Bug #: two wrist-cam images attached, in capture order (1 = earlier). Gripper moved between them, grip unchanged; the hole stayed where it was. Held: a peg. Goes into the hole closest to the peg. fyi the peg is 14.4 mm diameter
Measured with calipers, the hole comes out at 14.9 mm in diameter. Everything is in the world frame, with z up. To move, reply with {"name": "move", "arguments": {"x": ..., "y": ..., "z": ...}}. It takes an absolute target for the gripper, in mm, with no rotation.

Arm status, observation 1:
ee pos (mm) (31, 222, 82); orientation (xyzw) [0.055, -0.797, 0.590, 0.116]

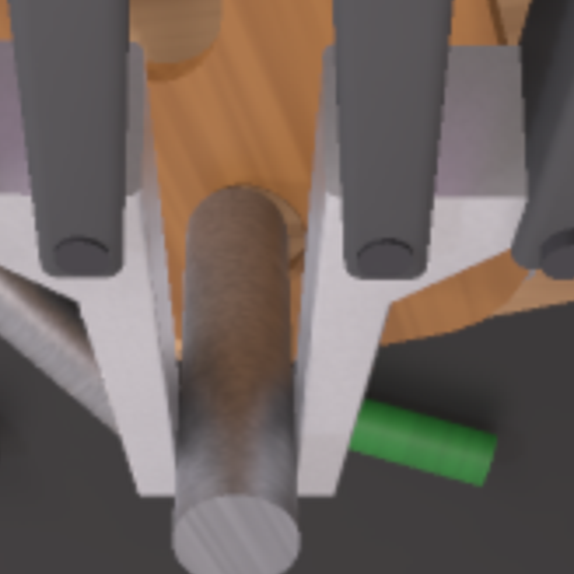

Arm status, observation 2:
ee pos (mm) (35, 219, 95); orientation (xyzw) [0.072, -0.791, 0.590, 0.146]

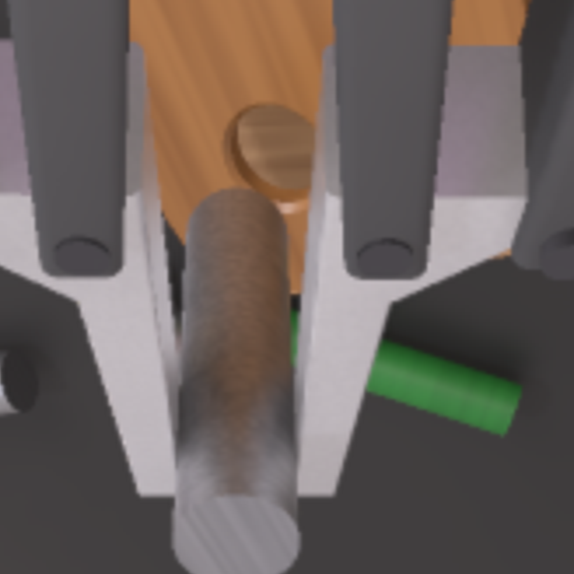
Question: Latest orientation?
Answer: [0.072, -0.791, 0.590, 0.146]
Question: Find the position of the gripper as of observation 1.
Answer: (31, 222, 82)
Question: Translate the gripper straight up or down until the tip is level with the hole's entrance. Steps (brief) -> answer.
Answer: Now at (35, 219, 95)
Move by (0, 0, -18)
x: 35 + 0 = 35
y: 219 + 0 = 219
z: 95 - 18 = 77
Final answer: {"name": "move", "arguments": {"x": 35, "y": 219, "z": 77}}
